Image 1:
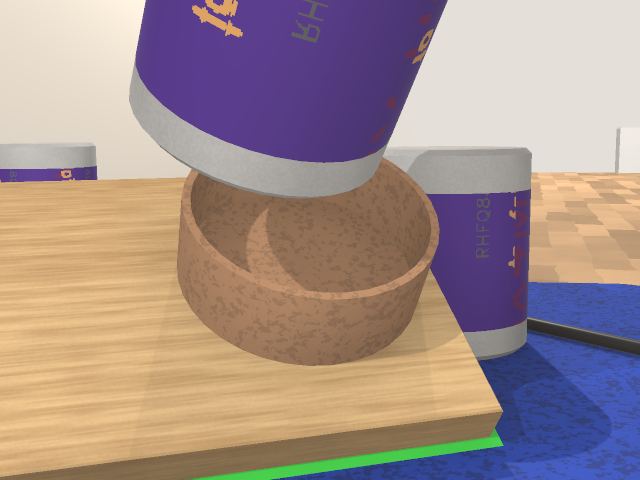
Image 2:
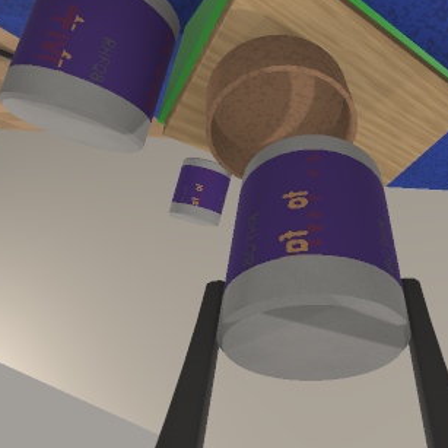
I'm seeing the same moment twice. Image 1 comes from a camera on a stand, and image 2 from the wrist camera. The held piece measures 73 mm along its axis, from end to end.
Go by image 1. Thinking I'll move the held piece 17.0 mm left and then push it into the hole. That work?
Not yet. That move goes the wrong way. Tilt the held piece's back end 8 deg left and 5 deg to the near side, pivoting on its leading end. Move the held piece 17.0 mm right. Then guide it straight in.
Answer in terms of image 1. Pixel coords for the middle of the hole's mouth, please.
(312, 206)
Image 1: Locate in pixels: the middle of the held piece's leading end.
(256, 126)
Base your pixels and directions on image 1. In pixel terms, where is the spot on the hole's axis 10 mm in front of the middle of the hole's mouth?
(319, 175)
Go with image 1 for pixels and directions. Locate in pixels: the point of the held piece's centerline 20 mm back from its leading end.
(279, 50)
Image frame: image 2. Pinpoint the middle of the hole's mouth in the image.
(283, 135)
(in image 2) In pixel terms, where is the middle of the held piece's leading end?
(312, 188)
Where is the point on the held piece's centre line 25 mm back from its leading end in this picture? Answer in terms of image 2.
(312, 232)
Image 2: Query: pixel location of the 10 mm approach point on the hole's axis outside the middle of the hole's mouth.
(286, 150)
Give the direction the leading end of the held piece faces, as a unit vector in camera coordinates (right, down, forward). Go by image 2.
[-0.02, -0.74, 0.67]
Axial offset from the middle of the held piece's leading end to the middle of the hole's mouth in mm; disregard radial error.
21.0 mm
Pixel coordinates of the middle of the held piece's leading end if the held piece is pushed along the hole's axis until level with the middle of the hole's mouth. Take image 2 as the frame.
(305, 156)
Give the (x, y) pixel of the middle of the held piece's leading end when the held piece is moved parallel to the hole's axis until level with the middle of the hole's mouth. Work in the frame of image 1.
(247, 194)
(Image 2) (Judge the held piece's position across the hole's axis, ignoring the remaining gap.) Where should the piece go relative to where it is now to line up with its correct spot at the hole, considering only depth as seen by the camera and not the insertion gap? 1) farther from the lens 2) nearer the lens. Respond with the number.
2
